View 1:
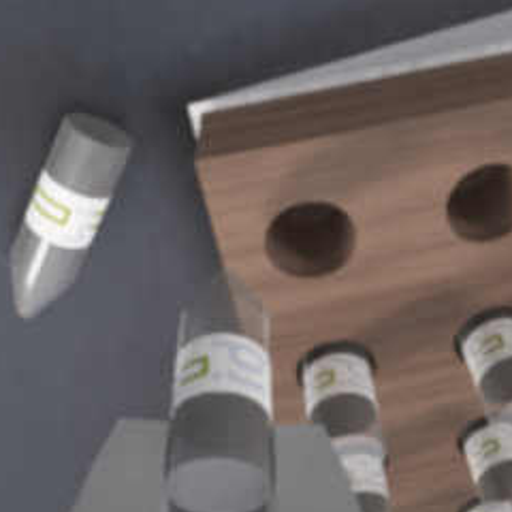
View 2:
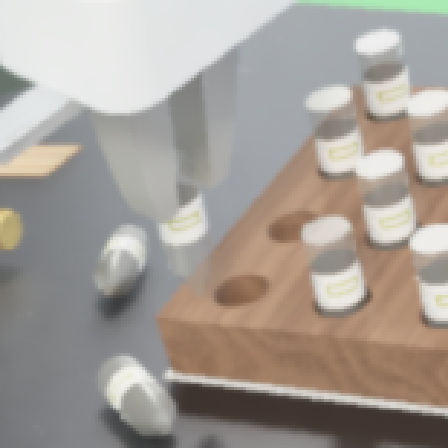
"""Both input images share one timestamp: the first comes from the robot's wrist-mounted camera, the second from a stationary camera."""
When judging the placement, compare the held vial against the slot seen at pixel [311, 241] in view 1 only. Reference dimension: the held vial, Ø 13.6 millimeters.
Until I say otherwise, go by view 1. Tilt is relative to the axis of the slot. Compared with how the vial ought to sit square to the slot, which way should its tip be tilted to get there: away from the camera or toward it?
Away from the camera
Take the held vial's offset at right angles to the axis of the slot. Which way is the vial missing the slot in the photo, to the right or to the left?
It's missing it to the left.
